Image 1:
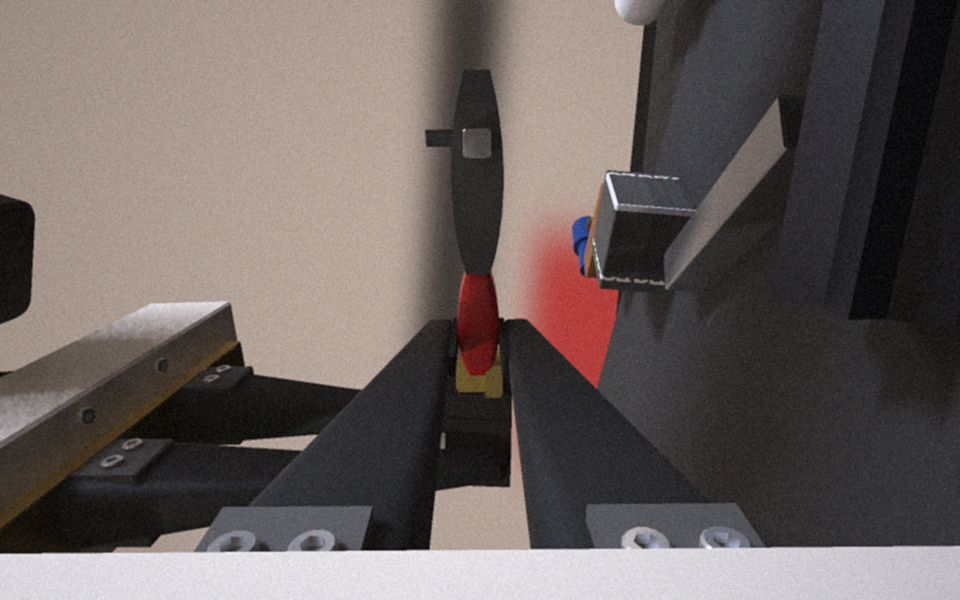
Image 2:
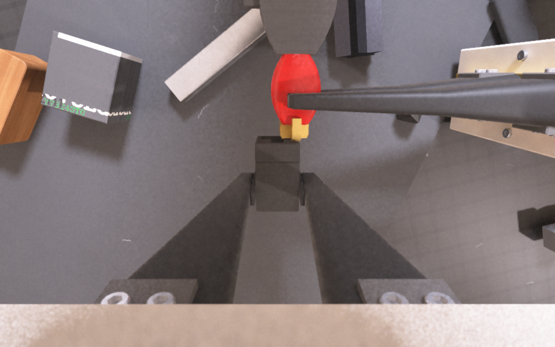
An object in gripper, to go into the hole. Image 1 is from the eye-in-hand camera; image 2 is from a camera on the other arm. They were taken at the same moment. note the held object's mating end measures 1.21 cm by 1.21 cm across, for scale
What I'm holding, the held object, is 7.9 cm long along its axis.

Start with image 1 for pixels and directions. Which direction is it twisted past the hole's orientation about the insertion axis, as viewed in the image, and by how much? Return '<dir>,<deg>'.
counterclockwise,4
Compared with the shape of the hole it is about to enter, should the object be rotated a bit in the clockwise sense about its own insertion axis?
Yes
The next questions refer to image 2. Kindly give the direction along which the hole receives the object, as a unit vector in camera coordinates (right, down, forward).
[0.00, 0.96, 0.28]
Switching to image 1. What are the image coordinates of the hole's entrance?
(479, 378)
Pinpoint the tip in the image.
(478, 389)
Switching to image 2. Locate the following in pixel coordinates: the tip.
(294, 138)
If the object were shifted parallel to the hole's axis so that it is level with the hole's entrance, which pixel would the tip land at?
(294, 139)
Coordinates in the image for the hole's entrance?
(277, 139)
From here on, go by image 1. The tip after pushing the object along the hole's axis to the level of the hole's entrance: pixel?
(478, 389)
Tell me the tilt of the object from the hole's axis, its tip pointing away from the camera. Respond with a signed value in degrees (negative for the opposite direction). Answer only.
0
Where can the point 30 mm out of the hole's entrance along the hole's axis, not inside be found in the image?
(479, 274)
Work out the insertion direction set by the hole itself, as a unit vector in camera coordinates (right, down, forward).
[0.01, 0.96, 0.29]
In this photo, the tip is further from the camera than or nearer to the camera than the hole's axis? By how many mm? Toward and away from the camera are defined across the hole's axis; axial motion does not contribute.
nearer, 7.3 mm
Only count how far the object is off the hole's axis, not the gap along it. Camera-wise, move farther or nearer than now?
Farther
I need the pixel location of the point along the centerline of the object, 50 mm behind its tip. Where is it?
(477, 201)
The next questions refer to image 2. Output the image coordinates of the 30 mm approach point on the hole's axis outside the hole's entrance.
(277, 64)
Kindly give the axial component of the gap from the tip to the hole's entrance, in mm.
0.1 mm
